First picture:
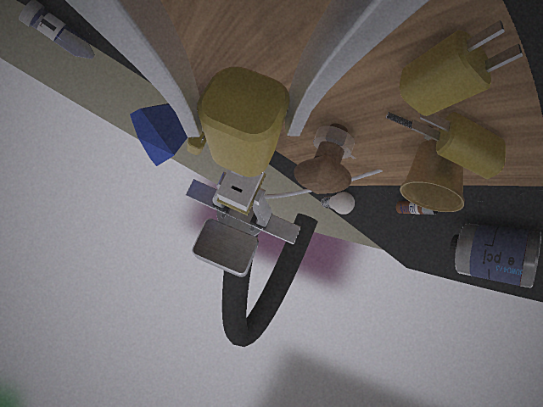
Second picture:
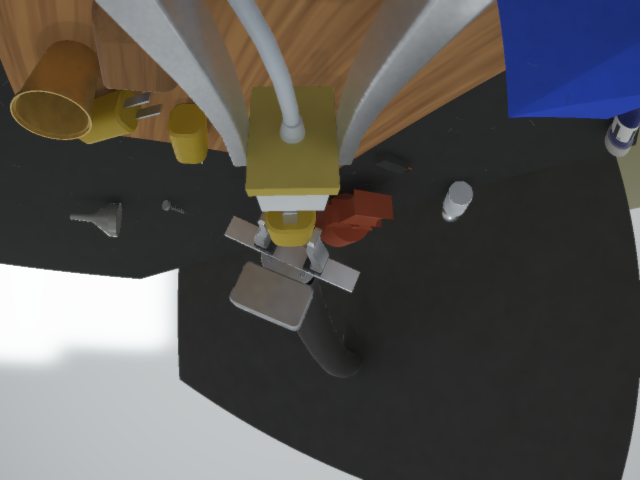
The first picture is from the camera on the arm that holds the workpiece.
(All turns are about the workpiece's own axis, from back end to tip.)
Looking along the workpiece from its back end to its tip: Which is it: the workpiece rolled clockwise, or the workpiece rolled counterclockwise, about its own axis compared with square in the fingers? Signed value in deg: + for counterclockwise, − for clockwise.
-26
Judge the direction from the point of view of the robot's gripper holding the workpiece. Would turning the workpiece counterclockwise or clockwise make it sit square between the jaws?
counterclockwise
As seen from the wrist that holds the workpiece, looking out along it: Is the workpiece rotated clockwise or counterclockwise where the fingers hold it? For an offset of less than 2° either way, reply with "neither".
clockwise
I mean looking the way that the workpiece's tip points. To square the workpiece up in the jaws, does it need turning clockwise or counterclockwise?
counterclockwise
